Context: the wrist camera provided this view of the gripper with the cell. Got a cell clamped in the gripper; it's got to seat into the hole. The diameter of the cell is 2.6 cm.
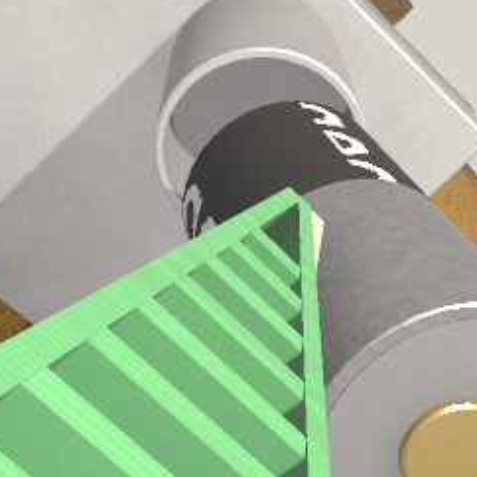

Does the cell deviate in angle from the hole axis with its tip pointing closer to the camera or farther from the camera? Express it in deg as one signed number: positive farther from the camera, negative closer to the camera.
-2
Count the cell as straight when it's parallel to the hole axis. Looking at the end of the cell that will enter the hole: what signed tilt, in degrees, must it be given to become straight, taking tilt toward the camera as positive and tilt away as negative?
-2°
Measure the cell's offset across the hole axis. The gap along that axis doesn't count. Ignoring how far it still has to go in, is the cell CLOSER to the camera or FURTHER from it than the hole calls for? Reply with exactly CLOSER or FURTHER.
CLOSER
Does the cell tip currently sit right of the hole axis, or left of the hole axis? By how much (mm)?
right, 2.5 mm
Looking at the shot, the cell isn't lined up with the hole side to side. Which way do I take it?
Left
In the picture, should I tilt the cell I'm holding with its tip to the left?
No
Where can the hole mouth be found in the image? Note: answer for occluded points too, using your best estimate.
[262, 150]
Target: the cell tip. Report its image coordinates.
[285, 197]
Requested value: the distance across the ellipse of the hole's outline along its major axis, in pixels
196 px
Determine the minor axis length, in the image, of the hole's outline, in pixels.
180 px
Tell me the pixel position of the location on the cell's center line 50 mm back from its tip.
[447, 443]
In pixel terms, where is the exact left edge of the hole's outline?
[163, 159]
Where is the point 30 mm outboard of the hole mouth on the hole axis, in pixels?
[268, 245]
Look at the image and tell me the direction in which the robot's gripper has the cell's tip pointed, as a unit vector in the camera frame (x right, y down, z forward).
[-0.36, -0.34, 0.87]
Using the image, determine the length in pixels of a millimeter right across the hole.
7.1
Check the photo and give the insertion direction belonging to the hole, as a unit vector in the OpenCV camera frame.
[-0.15, -0.33, 0.93]
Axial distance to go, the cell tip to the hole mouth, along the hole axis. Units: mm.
18.7 mm
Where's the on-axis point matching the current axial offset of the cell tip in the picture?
[266, 204]
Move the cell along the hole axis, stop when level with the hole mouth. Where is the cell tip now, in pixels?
[279, 144]
